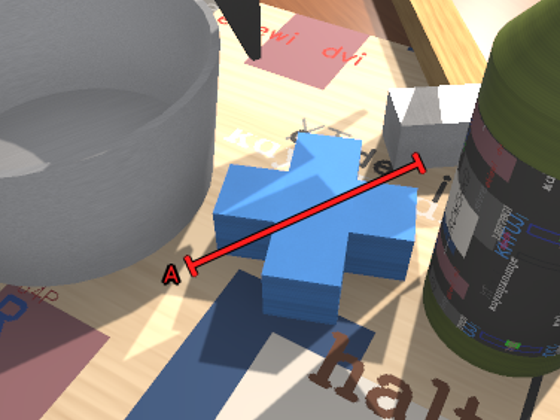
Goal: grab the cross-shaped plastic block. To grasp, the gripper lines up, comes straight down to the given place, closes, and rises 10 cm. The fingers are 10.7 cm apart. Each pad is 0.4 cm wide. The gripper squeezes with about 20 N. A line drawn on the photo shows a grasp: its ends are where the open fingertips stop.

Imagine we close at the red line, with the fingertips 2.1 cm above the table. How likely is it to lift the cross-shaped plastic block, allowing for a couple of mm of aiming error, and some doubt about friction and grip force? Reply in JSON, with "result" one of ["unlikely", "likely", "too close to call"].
{"result": "likely"}
